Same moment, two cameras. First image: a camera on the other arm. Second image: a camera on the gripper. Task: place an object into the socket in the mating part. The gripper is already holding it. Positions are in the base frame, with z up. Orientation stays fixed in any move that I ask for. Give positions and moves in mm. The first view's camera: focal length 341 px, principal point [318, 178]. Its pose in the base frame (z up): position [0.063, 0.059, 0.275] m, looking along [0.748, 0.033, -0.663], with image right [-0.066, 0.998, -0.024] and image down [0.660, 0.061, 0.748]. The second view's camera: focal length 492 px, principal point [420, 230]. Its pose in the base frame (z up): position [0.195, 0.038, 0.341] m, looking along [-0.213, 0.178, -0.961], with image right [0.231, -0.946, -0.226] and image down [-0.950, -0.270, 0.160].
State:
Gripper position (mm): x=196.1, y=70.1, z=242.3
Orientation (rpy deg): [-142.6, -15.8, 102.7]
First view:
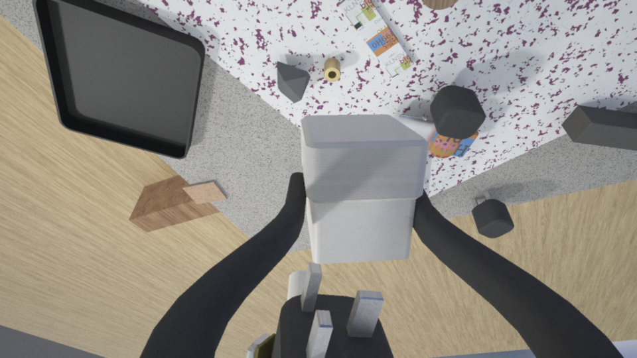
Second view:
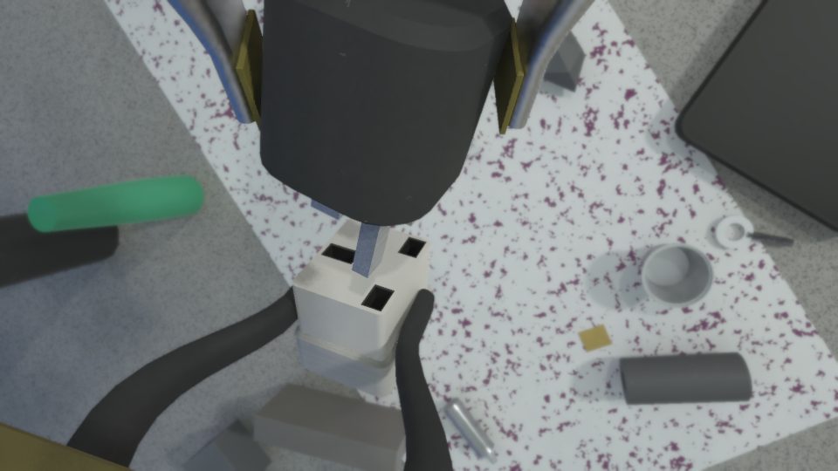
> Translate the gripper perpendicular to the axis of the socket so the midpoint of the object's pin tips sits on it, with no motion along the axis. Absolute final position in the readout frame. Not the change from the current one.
x=199.2, y=71.1, z=236.1
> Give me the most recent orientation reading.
[-142.6, -15.8, 102.7]
